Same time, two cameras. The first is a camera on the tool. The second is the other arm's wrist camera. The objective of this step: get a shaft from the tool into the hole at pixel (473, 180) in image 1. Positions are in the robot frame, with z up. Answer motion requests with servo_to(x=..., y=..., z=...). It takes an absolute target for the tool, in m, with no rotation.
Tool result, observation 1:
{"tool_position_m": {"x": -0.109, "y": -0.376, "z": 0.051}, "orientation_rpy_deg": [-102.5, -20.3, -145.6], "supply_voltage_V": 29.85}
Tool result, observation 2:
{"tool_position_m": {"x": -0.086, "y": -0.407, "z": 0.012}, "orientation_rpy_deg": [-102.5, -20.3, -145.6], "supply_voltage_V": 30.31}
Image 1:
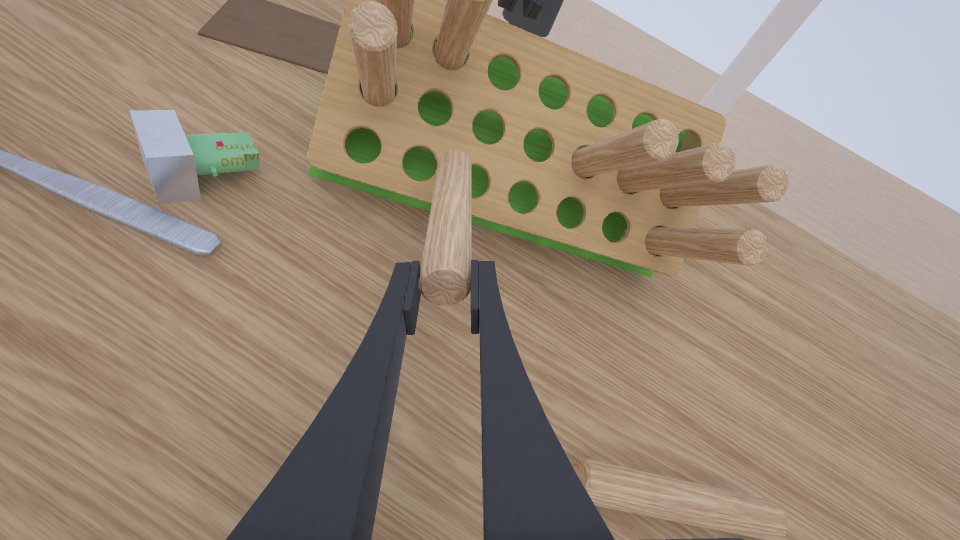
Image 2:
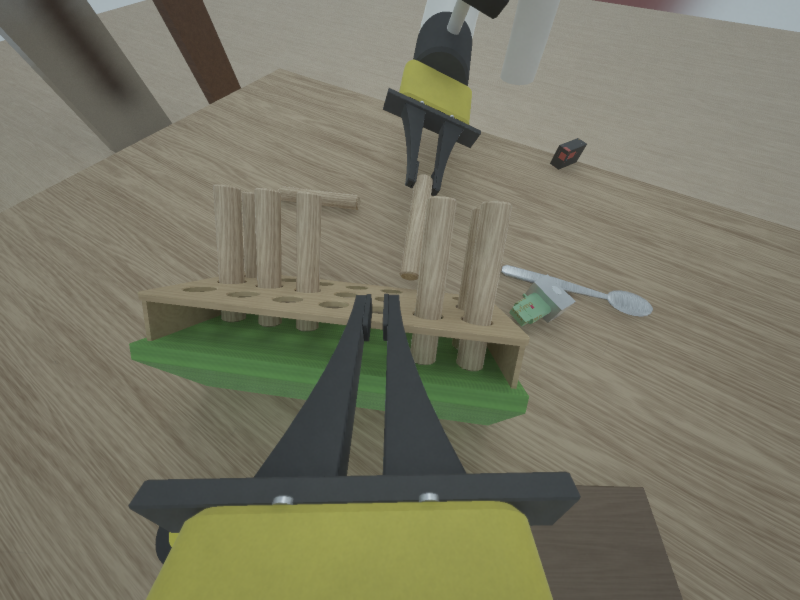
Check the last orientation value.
[-102.5, -20.3, -145.6]
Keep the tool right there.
servo_to(x=-0.086, y=-0.407, z=0.012)
